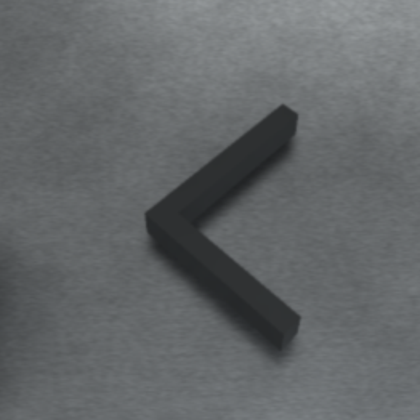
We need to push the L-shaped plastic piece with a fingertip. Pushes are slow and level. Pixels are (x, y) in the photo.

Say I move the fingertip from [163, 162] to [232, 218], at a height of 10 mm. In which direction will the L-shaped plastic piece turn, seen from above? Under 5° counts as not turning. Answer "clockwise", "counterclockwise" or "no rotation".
no rotation
